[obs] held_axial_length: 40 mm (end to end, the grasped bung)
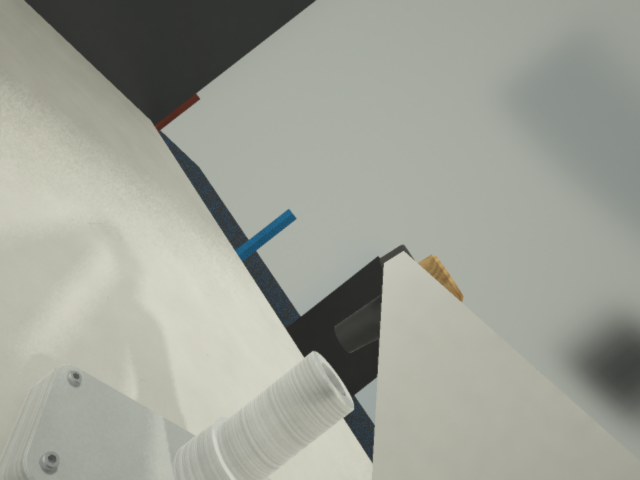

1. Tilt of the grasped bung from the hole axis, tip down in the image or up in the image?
Up
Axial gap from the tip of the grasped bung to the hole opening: 1.1 cm
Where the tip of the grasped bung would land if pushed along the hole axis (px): (317, 359)
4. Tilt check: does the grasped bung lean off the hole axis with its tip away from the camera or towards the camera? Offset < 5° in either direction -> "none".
Away
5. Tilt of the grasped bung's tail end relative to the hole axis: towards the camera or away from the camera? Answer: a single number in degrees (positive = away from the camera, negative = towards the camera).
-10
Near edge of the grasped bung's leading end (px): (338, 341)
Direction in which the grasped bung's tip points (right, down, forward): [-0.82, 0.54, 0.19]
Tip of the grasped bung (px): (342, 339)
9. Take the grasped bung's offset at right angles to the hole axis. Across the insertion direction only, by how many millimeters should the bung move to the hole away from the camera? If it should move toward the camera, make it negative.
+4 mm
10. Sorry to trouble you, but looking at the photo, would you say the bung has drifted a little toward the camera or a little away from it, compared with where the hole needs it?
toward
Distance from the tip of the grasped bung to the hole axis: 0.9 cm
